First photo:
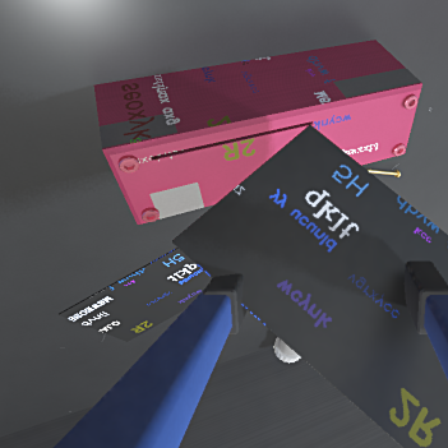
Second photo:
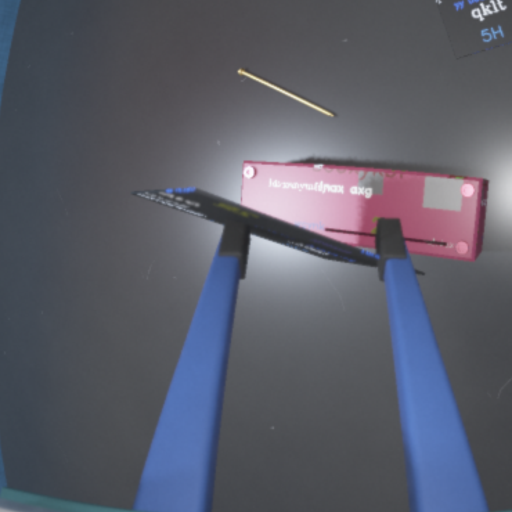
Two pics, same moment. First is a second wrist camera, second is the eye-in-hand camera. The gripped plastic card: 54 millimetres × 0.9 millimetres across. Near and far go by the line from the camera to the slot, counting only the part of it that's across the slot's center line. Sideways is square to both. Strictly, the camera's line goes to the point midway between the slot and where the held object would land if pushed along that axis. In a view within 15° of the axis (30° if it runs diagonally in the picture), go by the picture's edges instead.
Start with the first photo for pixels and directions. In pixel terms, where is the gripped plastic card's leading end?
[248, 176]
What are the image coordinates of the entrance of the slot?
[237, 139]
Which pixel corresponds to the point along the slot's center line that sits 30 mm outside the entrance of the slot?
[265, 201]
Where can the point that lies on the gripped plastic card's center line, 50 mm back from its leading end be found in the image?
[391, 295]
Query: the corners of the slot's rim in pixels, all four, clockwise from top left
[154, 156], [310, 122], [310, 125], [155, 159]
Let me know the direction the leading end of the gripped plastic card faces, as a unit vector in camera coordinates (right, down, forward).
[-0.76, -0.64, 0.11]
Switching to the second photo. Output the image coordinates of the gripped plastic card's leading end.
[370, 265]
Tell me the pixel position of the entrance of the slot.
[383, 236]
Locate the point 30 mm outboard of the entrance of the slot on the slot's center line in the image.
[361, 243]
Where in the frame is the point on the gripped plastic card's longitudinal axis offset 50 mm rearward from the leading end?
[260, 227]
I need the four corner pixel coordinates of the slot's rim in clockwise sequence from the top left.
[327, 228], [444, 242], [444, 245], [327, 231]
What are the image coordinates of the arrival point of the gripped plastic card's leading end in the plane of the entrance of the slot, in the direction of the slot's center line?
[389, 256]
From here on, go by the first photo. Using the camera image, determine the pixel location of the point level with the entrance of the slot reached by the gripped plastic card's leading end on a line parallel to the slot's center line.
[224, 121]
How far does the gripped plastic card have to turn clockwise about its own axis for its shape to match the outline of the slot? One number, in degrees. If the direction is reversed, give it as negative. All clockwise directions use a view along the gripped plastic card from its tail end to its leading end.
0
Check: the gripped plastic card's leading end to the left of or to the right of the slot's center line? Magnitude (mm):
Left, 1 mm
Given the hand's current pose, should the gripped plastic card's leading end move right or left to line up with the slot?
Right
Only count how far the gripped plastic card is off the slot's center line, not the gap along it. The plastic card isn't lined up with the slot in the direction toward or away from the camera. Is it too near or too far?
Too near
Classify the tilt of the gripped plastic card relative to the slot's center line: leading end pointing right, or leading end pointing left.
Left
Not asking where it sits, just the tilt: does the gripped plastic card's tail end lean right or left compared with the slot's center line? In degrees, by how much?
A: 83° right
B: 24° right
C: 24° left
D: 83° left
B
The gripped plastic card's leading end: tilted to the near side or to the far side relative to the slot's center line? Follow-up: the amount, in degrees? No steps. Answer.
Near side, 26°
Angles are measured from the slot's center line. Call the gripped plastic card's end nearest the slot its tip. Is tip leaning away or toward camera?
toward
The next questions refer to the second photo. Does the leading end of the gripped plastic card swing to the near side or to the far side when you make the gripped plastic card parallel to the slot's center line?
Far side
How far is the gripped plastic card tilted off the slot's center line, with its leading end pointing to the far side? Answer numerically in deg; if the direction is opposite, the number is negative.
-20
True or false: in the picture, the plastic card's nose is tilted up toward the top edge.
False
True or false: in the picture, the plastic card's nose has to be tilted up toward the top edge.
True
